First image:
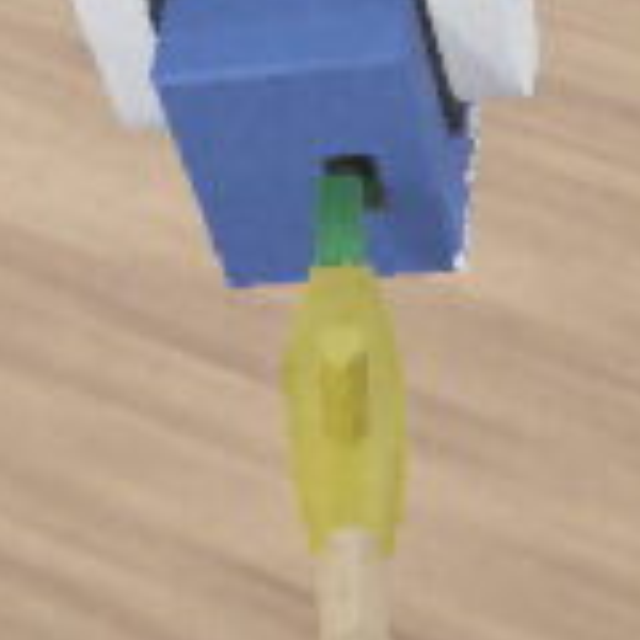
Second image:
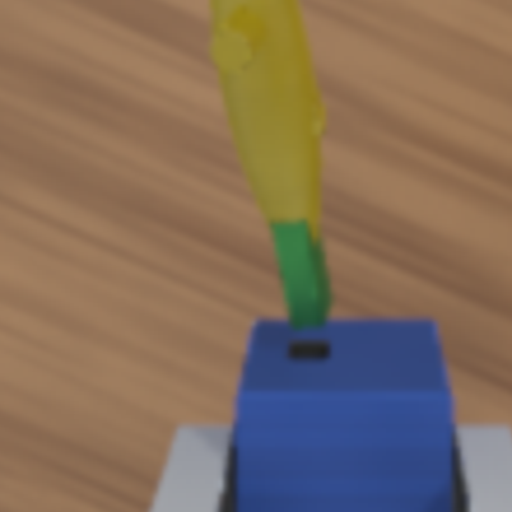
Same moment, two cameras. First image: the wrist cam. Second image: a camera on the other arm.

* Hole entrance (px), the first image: (356, 184)
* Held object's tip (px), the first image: (339, 204)
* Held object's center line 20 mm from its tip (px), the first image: (346, 402)
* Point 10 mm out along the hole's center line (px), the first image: (342, 296)
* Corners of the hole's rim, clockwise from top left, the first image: (323, 159), (371, 155), (388, 209), (341, 212)
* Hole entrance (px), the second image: (309, 349)
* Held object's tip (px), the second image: (312, 315)
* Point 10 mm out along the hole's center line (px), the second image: (308, 237)
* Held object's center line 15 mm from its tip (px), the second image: (281, 150)
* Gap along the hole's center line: 3.7 mm
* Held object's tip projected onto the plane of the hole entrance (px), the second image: (312, 356)
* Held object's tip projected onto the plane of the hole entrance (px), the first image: (344, 164)

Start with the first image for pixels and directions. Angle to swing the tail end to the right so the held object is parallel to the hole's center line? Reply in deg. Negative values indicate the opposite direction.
-6

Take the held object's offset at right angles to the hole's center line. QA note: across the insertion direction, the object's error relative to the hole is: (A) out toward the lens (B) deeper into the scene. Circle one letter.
A

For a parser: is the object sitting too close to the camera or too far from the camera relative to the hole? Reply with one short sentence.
It is too close to the camera.

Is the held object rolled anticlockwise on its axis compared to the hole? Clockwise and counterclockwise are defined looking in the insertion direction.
No

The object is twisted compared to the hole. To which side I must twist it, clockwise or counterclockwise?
Counterclockwise

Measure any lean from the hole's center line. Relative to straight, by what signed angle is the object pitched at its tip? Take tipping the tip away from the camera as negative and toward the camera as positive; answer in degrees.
-12°

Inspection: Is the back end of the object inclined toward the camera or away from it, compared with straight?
The back end is inclined 12° toward the camera.

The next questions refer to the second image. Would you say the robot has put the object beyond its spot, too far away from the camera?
No
